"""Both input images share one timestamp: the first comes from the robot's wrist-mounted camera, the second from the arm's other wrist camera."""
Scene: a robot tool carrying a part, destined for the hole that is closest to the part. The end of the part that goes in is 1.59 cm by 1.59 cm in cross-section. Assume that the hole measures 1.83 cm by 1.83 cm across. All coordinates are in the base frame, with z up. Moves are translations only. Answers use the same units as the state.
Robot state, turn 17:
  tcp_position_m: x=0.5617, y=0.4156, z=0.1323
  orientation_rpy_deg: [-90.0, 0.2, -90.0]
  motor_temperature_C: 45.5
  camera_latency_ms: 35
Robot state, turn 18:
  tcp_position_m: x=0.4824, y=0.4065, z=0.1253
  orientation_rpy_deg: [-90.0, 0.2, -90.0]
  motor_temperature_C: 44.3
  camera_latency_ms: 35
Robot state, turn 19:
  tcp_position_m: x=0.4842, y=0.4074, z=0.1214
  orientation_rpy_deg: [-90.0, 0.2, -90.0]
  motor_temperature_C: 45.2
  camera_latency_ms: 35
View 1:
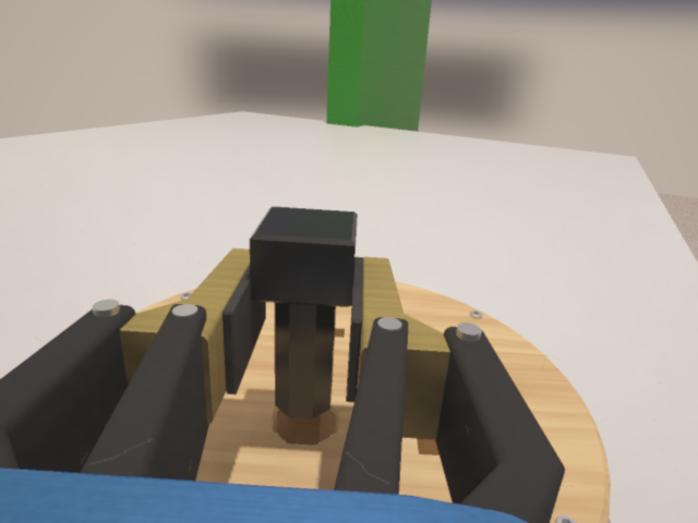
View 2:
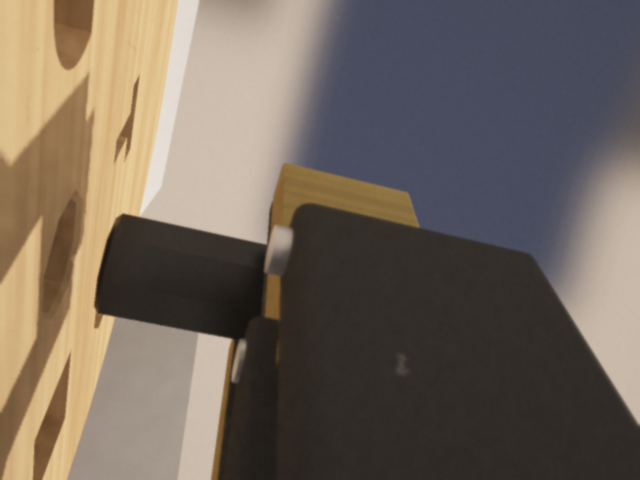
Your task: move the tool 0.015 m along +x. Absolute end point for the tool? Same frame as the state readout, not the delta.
x=0.4992, y=0.4074, z=0.1214

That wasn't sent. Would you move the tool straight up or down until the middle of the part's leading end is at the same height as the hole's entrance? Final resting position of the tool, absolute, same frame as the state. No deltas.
x=0.4842, y=0.4074, z=0.1147

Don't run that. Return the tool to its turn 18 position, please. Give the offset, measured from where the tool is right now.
x=-0.0018, y=-0.0009, z=0.0039
